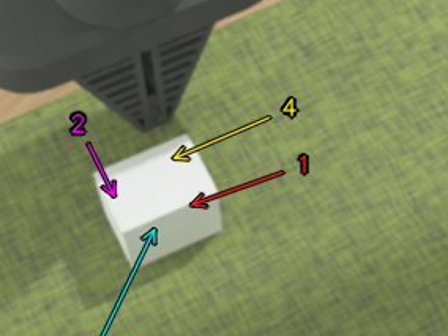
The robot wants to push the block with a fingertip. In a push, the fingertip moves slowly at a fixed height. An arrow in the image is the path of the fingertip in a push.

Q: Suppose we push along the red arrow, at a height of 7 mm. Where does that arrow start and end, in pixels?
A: From (282, 172) to (192, 204)

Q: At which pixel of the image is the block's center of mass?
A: (159, 202)

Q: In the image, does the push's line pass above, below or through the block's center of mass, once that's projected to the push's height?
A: Through it

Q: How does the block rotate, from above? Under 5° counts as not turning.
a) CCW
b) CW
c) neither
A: c
